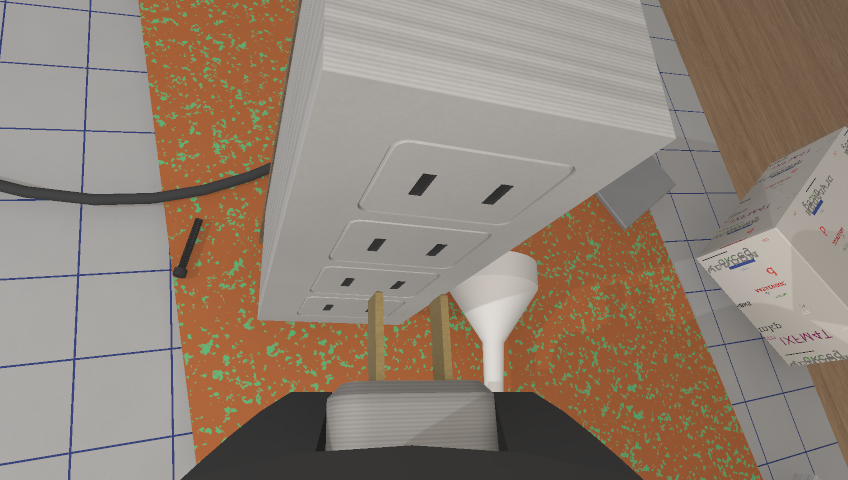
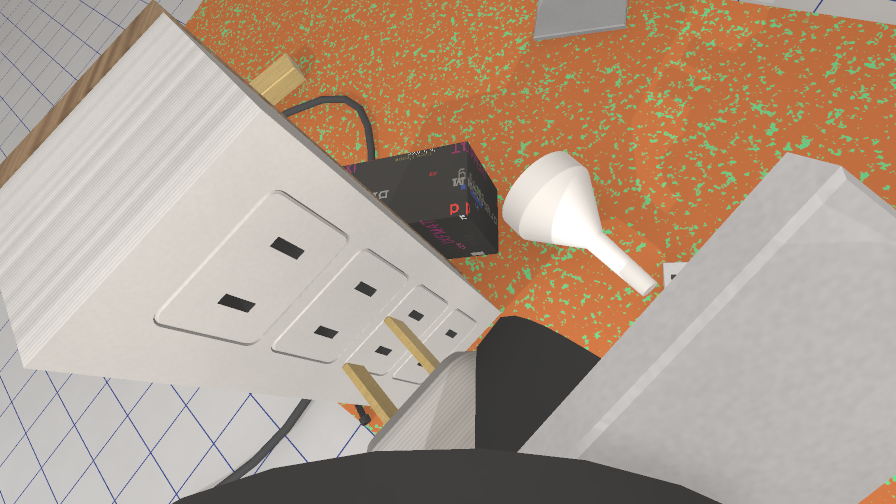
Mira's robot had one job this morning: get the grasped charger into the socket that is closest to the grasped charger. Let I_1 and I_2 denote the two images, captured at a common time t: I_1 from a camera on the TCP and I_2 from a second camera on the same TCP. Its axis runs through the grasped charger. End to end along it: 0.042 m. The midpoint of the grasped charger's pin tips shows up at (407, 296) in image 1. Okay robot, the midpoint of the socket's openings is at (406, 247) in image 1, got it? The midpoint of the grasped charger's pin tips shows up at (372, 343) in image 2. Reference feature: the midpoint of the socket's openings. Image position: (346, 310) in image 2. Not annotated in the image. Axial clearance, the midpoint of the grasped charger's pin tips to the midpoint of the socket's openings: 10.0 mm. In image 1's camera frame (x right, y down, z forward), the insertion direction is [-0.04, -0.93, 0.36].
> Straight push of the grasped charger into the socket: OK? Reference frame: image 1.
No. Twist the grasped charger 2.1° clockwise, as seen from its rear end. Then push it straight in.
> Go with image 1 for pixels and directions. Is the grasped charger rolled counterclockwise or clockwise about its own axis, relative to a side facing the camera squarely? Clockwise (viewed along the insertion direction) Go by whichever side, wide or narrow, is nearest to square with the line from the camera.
Clockwise
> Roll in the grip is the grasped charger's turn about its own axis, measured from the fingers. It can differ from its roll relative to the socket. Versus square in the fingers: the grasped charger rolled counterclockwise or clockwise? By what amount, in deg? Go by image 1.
17.0° clockwise
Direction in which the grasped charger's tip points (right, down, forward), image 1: [-0.04, -0.93, 0.36]
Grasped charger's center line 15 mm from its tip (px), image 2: (416, 396)
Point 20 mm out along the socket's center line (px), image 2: (400, 377)
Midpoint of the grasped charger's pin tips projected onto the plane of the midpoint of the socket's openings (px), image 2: (346, 311)
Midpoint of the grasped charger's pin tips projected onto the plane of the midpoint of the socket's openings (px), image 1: (405, 248)
